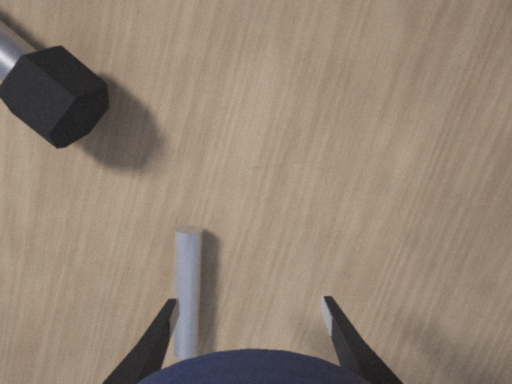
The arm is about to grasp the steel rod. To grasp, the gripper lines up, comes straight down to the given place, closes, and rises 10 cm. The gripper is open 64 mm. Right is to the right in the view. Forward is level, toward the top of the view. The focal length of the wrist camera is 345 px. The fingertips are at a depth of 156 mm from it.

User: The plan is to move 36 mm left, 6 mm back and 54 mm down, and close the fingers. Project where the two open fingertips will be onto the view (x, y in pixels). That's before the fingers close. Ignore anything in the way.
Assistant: (137, 267) and (243, 266)

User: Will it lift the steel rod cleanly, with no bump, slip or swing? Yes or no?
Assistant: No
